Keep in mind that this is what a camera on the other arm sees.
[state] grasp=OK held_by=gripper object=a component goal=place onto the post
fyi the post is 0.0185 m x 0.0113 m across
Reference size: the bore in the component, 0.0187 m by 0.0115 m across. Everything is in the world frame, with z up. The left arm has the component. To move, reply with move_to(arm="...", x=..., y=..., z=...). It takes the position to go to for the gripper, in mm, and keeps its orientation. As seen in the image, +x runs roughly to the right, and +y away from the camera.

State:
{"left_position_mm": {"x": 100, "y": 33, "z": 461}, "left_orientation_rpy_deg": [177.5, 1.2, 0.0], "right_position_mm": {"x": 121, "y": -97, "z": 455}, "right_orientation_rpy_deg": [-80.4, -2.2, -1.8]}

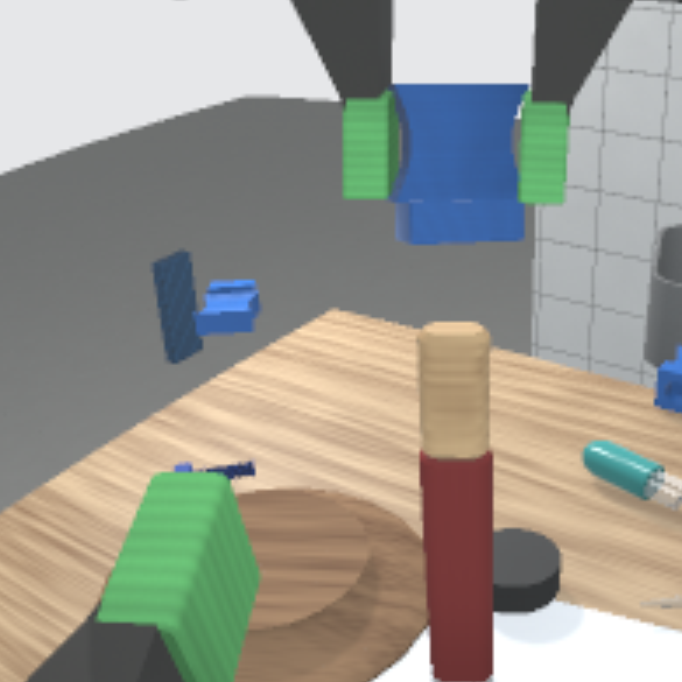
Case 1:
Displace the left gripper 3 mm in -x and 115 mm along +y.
move_to(arm="left", x=97, y=148, z=461)
